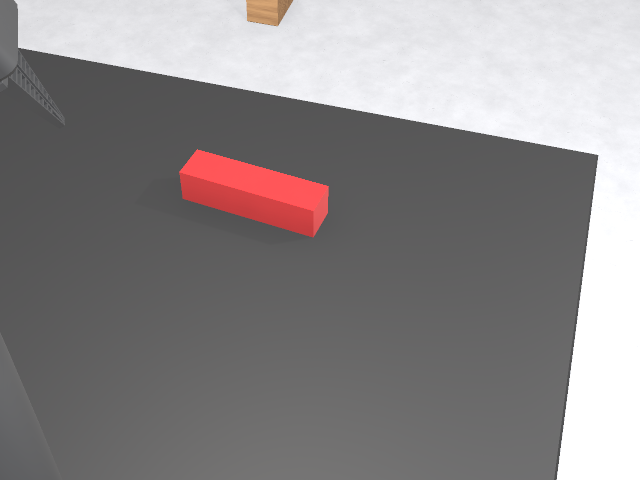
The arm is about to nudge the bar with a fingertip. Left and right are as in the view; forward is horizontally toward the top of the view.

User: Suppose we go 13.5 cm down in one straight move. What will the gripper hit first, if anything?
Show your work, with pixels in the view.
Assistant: Path of the gripper's tip: (62, 123) to (90, 244)
Height above the table: 11.4 cm to -2.0 cm
After 11.4 cm, a finger hits the table at (83, 227).
Answer: The table
